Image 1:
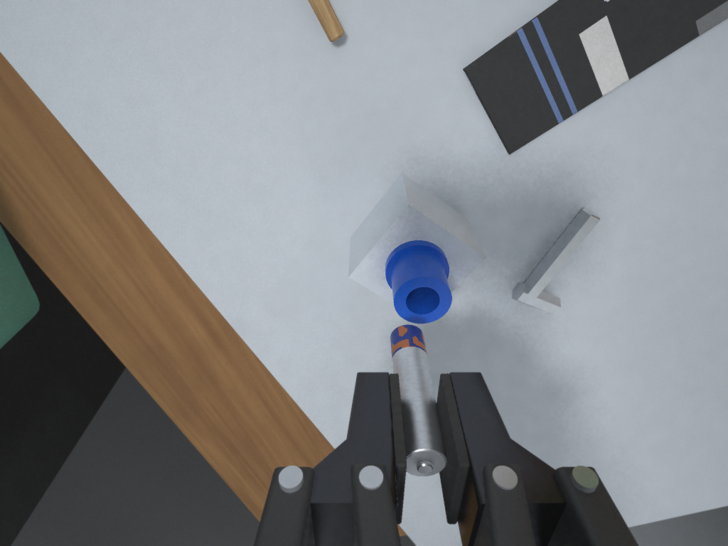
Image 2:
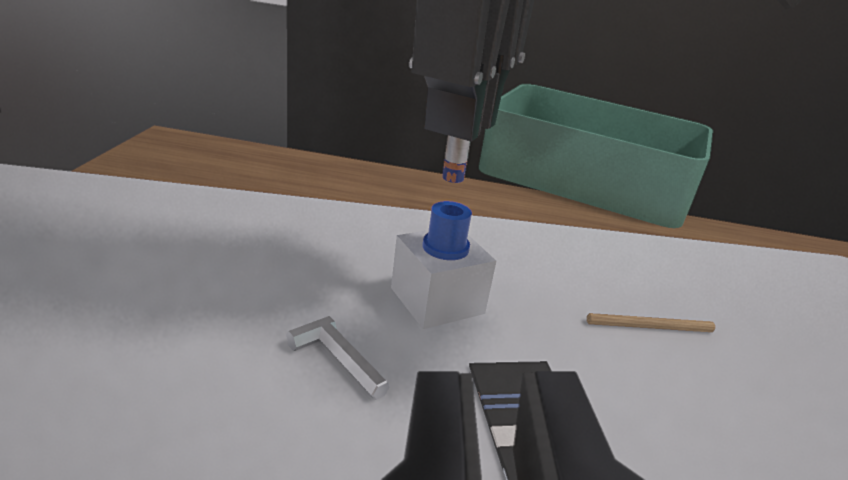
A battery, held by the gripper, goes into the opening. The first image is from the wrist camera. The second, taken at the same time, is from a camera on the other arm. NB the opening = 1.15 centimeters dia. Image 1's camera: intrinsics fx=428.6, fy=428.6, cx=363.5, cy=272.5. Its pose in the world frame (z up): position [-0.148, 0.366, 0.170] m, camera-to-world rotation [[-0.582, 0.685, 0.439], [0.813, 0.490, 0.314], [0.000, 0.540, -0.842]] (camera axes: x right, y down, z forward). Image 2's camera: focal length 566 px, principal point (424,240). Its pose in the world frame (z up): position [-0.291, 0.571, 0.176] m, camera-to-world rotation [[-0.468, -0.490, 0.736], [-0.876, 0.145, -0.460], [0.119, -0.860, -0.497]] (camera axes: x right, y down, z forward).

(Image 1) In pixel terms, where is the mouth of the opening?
(422,301)
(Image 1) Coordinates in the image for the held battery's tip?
(406,336)
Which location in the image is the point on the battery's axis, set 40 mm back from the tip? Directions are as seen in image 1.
(422,449)
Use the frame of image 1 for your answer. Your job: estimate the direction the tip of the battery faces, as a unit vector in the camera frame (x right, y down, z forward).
[-0.01, -0.54, 0.84]
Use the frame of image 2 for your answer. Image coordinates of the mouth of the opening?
(451,210)
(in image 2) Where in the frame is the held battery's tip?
(452,178)
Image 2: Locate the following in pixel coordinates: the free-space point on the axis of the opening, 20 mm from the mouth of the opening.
(457,172)
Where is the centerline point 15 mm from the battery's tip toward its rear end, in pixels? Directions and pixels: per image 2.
(457,149)
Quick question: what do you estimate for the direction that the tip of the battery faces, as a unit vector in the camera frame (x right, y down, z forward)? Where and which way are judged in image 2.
[-0.11, 0.86, 0.50]
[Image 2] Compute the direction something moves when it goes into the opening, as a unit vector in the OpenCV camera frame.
[-0.12, 0.86, 0.50]
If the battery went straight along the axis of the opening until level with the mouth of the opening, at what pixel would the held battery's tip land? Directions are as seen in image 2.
(449,203)
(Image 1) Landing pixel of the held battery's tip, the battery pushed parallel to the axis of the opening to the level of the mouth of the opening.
(403,311)
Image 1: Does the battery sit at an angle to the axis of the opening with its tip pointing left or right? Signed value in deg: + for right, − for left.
0
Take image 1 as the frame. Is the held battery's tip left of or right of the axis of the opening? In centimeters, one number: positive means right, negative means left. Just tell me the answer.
-0.70
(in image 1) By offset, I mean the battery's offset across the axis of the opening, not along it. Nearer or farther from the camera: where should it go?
nearer
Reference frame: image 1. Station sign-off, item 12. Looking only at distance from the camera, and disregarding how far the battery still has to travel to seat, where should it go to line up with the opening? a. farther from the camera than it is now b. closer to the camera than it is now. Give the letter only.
b
